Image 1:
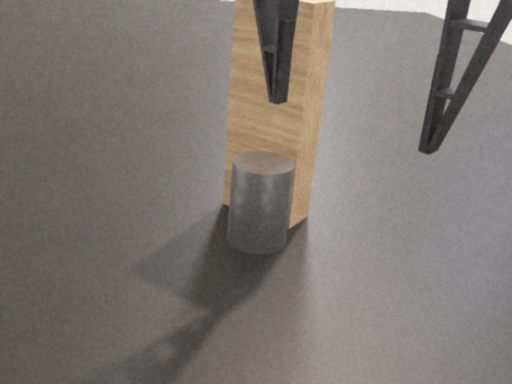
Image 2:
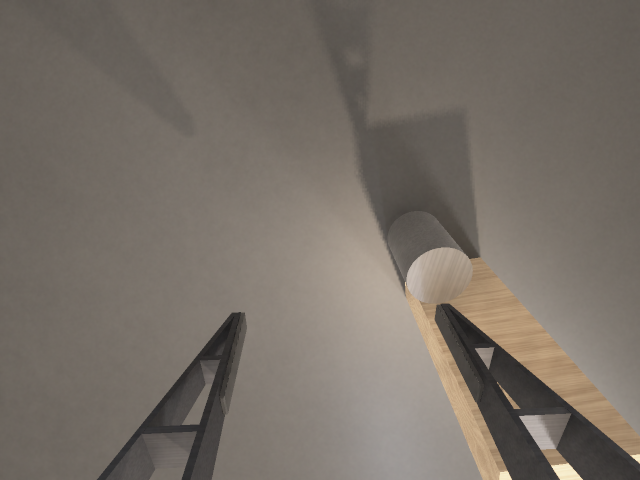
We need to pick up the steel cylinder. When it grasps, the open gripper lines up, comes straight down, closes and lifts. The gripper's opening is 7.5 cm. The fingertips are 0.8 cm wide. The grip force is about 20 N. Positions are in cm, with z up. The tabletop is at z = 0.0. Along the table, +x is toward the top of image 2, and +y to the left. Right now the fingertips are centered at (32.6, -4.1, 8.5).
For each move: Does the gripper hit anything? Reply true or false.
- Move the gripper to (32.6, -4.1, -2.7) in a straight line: true
